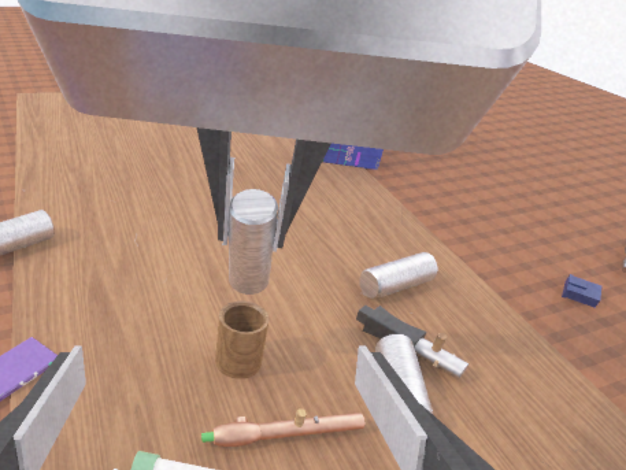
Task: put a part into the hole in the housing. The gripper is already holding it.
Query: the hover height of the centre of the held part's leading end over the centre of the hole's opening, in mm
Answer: 17 mm
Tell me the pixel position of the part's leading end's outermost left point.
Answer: [231, 277]
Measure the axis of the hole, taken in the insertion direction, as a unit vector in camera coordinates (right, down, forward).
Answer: [-0.07, 0.74, 0.67]
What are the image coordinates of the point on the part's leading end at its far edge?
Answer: [250, 265]
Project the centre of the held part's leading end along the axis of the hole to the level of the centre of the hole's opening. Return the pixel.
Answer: [245, 308]
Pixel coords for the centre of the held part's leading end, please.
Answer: [248, 279]
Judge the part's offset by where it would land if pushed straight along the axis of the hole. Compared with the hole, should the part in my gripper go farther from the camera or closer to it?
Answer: It should go closer to the camera.
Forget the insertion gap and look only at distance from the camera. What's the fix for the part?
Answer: Move it toward the camera.
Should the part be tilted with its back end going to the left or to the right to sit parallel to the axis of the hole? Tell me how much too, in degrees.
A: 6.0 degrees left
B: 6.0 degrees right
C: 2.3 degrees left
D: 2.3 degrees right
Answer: D
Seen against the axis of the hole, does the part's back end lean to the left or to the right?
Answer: Left
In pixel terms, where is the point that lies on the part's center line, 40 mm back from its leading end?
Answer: [252, 215]
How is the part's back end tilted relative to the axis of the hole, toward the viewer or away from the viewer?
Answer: Toward
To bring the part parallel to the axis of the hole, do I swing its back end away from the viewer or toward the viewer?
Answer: Away
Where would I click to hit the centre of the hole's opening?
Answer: [244, 316]
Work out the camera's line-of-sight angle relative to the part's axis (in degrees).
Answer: 37.0 degrees
